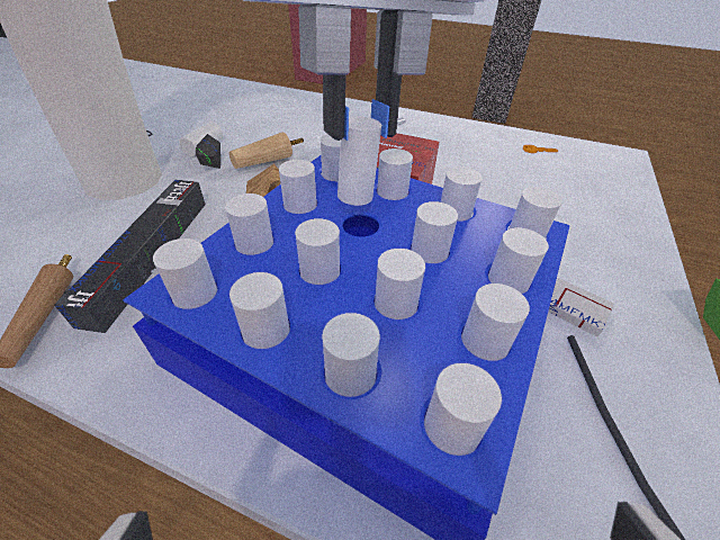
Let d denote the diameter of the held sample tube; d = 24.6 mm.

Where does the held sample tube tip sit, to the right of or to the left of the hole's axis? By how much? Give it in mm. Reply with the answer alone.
Left, 4.6 mm

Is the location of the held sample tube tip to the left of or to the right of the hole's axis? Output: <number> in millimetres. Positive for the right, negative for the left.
-4.6

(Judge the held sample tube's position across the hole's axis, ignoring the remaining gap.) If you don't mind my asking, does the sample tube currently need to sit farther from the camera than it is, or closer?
closer

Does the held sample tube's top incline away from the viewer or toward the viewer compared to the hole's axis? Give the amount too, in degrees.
Away, 4 degrees

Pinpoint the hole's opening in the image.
(360, 223)

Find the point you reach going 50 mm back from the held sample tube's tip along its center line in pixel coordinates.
(361, 125)

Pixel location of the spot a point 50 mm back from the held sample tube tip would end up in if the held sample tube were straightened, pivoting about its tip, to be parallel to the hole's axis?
(356, 127)

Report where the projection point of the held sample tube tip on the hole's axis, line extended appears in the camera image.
(361, 207)

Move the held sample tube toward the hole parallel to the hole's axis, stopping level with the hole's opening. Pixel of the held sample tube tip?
(354, 214)
